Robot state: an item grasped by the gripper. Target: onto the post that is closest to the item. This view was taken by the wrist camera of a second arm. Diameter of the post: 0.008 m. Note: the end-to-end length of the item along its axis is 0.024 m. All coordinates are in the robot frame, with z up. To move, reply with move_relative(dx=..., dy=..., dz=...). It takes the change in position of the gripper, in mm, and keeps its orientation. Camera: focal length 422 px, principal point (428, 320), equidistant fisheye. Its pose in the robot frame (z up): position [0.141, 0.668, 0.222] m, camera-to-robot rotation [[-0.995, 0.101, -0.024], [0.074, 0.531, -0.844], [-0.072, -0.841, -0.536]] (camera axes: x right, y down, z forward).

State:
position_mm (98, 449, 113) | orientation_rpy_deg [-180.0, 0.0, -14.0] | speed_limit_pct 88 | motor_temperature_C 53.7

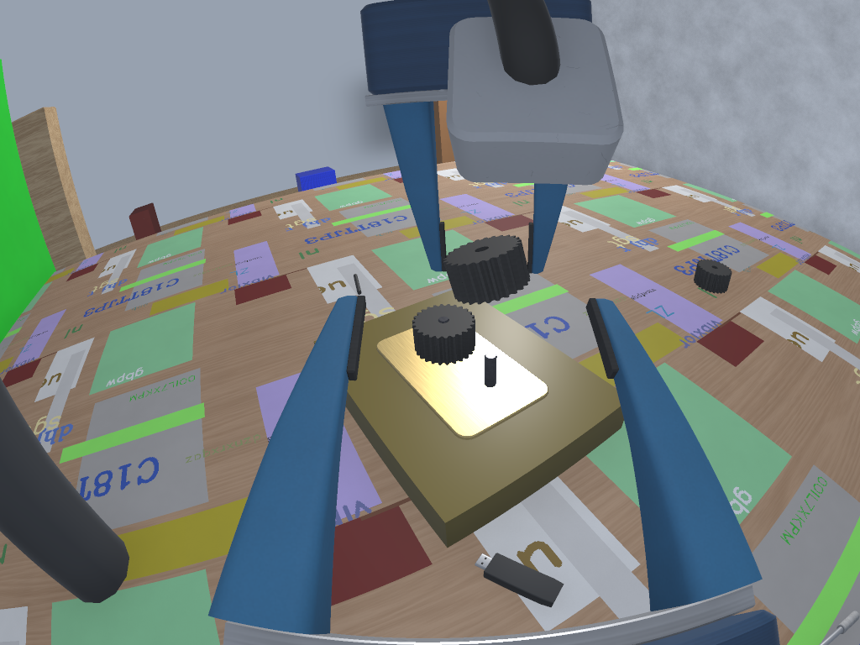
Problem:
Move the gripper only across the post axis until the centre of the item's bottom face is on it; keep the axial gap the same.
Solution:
move_relative(dx=2, dy=6, dz=0)
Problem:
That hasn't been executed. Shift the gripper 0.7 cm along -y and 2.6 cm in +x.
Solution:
move_relative(dx=26, dy=-7, dz=0)
